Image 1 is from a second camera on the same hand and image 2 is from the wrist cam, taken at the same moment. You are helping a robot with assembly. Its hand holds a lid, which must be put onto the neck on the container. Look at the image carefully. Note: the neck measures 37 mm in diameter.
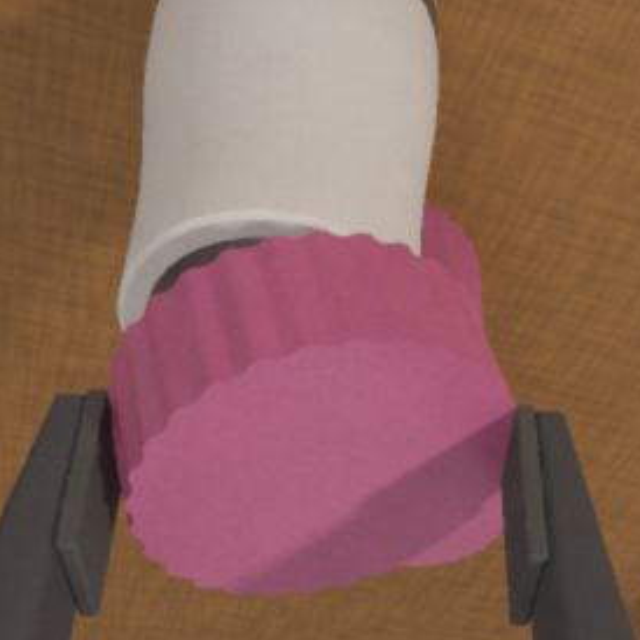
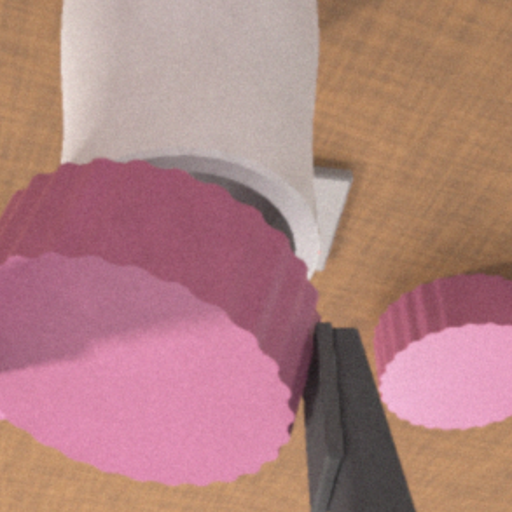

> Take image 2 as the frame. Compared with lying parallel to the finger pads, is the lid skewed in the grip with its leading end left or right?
right

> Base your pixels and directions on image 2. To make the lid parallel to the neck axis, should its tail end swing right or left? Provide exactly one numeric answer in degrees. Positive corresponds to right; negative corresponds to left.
+15

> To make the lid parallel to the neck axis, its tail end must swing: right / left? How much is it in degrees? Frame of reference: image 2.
right, 15°
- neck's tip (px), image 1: [271, 332]
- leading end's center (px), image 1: [299, 378]
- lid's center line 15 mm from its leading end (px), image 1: [328, 475]
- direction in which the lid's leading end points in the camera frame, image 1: [-0.29, -0.78, 0.56]
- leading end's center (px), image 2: [157, 291]
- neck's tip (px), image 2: [186, 255]
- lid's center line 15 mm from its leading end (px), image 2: [121, 377]
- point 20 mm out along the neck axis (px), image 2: [184, 369]
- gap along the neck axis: 7 mm
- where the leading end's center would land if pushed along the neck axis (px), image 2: [159, 253]
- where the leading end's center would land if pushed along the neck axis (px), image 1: [302, 335]
